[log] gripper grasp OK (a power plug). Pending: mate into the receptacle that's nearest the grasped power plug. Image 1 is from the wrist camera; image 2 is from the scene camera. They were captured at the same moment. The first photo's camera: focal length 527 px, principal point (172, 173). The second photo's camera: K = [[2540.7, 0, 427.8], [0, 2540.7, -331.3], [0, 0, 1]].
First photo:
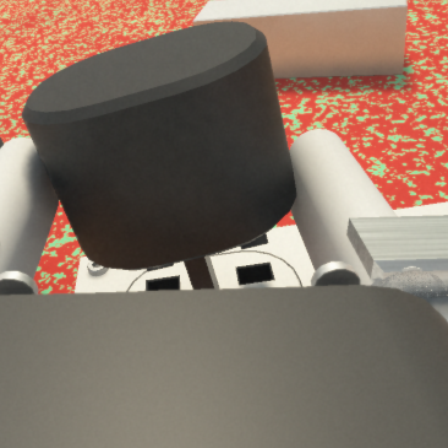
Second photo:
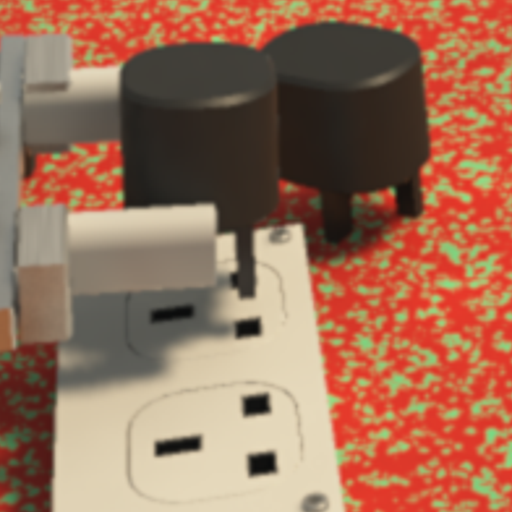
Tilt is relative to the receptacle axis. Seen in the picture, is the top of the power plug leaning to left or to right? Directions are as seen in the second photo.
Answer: right
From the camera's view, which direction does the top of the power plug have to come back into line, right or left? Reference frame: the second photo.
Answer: Left
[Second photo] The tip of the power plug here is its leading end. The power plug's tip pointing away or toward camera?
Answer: toward
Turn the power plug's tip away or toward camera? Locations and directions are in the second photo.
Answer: away
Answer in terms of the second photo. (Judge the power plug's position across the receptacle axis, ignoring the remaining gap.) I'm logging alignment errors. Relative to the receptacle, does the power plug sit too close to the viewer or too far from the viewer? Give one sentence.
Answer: It sits too close to the viewer.
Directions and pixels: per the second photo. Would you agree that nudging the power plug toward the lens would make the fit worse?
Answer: Yes
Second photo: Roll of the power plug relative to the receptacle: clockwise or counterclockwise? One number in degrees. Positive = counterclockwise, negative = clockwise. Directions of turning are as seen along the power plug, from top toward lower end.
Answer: 0
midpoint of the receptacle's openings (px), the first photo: (212, 310)
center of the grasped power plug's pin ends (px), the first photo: (209, 280)
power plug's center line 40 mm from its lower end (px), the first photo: (155, 111)
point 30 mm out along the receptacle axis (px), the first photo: (192, 202)
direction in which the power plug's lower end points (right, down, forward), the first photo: [0.28, 0.85, 0.45]
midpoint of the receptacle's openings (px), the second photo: (204, 308)
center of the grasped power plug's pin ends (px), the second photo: (203, 277)
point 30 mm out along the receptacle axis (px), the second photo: (189, 191)
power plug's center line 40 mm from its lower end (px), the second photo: (198, 109)
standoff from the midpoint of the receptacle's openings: 8.4 mm
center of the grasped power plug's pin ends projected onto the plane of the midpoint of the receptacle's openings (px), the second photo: (207, 310)
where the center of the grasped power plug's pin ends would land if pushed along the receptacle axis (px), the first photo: (214, 308)
